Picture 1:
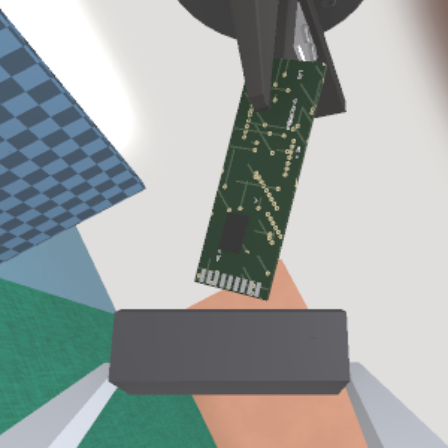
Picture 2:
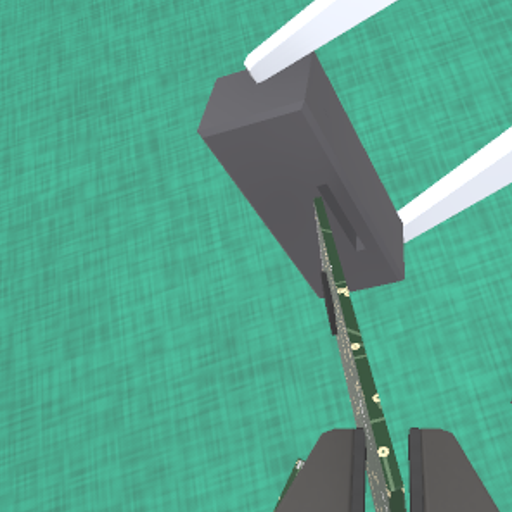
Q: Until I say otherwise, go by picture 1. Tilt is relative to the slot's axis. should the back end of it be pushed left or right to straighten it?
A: left
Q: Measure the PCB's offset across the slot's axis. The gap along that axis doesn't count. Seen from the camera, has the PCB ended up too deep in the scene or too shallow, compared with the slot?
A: Too deep
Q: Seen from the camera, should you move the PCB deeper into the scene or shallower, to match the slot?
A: Shallower
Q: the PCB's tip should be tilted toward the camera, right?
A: yes
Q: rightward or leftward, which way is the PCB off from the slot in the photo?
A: rightward
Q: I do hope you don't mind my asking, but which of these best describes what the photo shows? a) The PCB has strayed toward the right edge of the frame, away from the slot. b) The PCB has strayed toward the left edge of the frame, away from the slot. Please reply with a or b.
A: a
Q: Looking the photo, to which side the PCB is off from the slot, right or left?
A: Right
